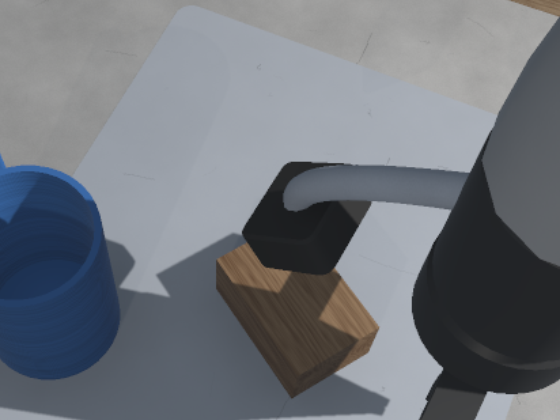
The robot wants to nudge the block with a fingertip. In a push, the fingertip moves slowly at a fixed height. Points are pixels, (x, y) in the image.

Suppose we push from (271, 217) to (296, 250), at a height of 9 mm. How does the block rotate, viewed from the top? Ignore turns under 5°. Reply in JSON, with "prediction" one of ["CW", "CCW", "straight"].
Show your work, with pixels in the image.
In the image, it goes mostly down.
The center of mass is at (293, 306). Projected to the push's height, it's at (292, 313).
The push's line passes right of the center of mass.
Pushing down, right of the center of mass, turns it clockwise.
Answer: {"prediction": "CW"}
